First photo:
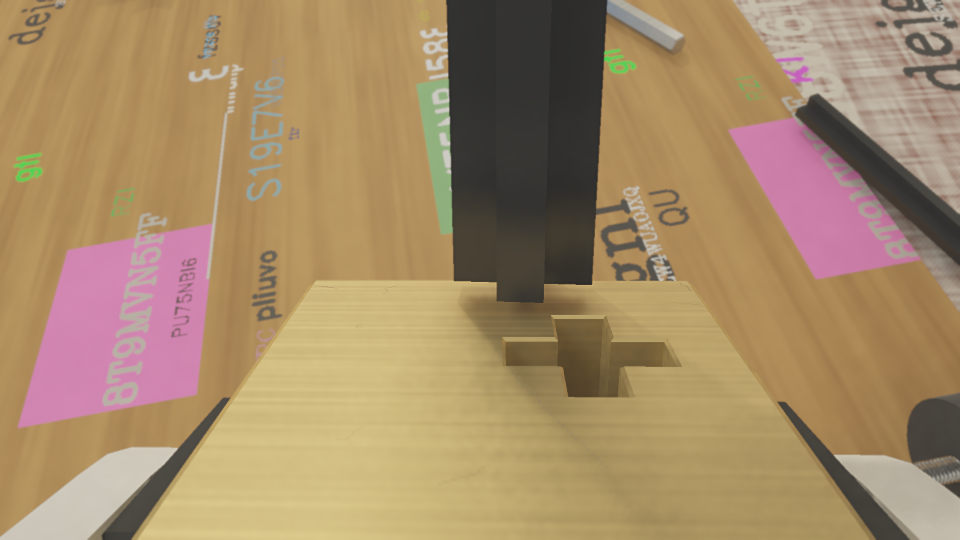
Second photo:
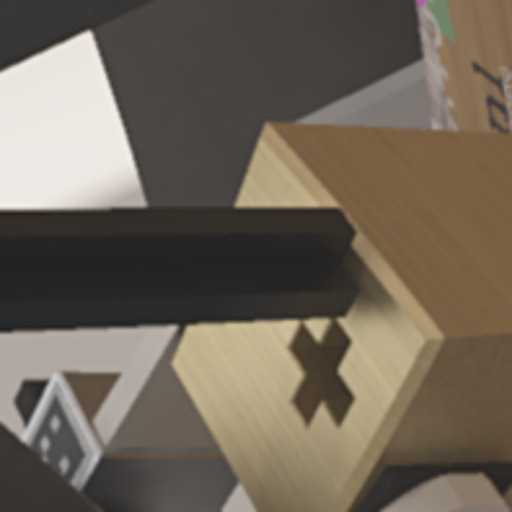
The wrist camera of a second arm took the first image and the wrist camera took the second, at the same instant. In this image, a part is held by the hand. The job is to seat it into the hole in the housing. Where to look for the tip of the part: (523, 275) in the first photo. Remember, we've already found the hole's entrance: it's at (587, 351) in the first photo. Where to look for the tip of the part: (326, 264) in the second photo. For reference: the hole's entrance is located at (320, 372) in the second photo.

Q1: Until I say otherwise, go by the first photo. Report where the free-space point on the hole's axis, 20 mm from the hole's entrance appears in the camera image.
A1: (603, 60)
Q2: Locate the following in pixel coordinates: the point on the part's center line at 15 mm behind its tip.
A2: (525, 97)
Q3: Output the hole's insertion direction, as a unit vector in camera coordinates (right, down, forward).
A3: [0.01, 0.93, 0.36]
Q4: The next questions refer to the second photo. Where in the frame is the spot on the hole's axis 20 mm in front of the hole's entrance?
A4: (165, 383)
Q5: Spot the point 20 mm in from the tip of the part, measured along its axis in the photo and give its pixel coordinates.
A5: (168, 267)
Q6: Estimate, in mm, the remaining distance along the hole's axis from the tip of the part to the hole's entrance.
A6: 1.7 mm
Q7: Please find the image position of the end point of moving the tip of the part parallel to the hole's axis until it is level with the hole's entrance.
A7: (338, 263)
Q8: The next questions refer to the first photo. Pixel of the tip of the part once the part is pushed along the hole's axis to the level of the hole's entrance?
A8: (522, 292)
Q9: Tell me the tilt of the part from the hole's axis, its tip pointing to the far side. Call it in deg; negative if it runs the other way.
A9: 0
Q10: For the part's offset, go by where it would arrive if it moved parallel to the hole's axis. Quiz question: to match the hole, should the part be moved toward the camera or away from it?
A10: Toward it
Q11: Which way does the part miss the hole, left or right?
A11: left
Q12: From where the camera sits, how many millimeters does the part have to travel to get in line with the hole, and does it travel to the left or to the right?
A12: 5.2 mm, to the right
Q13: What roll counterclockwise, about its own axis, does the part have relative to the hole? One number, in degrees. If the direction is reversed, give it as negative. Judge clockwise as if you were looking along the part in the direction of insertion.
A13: -4
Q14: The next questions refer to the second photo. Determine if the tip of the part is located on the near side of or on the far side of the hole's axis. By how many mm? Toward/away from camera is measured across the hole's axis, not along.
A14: 3.9 mm to the near side
